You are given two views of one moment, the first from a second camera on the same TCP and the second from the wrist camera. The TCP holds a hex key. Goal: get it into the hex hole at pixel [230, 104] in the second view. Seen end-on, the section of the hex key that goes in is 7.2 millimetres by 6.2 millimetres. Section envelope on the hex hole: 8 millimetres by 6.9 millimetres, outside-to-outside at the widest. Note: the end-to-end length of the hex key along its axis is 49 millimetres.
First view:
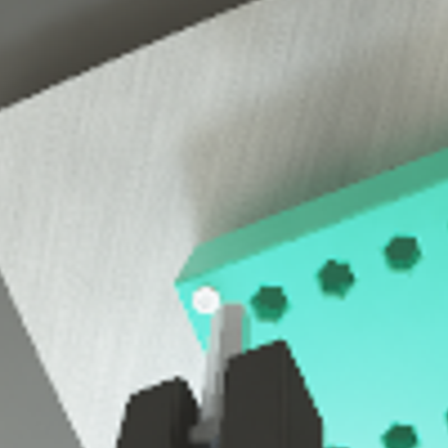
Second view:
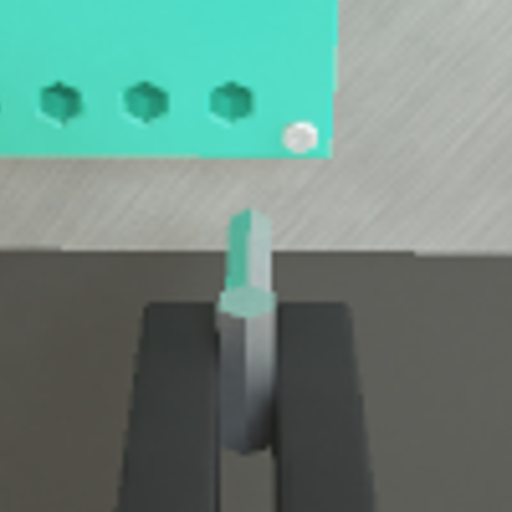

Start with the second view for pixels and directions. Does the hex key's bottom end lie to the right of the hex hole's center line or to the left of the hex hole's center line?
right
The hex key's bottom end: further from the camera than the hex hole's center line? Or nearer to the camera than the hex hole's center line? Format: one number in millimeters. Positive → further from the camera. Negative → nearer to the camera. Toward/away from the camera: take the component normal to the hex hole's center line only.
+6.1
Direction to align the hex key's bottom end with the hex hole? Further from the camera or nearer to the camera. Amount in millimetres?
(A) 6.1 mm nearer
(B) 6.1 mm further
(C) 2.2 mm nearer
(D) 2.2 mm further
A
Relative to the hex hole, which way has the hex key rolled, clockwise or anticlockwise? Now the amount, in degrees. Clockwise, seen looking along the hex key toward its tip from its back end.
Can't tell exactly from this view: probably between 5° clockwise and 26° anticlockwise. I'd look again from closer, or from another side.
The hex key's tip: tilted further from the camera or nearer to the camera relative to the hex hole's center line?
further
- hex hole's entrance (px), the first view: [270, 303]
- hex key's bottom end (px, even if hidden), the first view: [231, 317]
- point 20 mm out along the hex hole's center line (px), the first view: [263, 332]
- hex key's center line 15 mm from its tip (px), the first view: [228, 353]
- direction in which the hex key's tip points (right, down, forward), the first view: [0.00, -0.36, 0.93]
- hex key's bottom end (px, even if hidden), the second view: [250, 226]
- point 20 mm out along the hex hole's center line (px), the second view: [229, 173]
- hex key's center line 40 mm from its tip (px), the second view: [247, 385]
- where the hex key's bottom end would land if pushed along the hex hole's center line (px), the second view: [250, 136]
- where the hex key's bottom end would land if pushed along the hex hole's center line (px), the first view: [244, 281]
